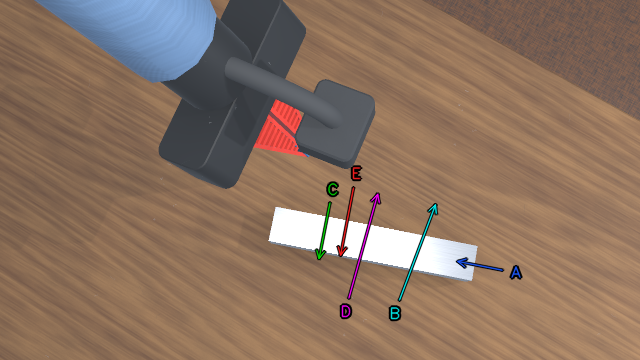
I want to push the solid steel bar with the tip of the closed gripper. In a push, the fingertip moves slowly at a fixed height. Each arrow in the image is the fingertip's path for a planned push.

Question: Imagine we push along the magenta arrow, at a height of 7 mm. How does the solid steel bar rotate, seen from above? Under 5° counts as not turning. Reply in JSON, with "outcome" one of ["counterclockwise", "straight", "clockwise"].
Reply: {"outcome": "clockwise"}
